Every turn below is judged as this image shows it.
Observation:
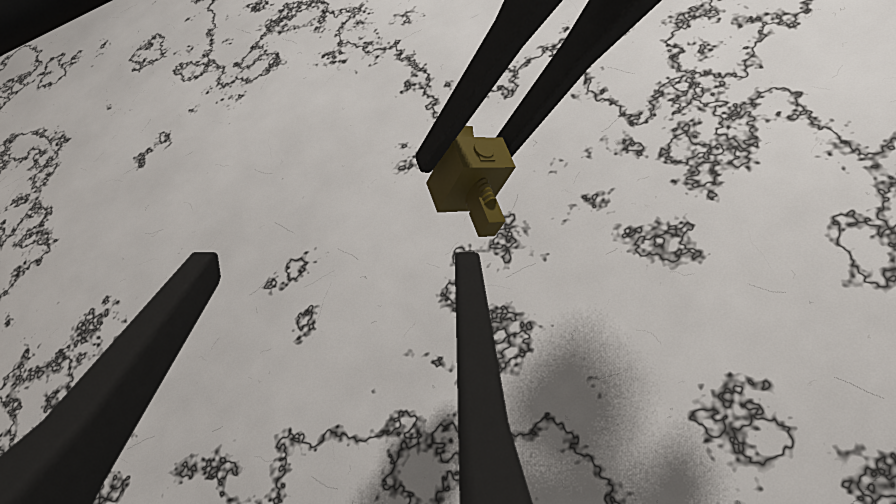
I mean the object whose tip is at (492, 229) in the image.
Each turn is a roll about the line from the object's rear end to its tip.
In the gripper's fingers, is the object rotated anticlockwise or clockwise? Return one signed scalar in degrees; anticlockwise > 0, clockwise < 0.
9.4
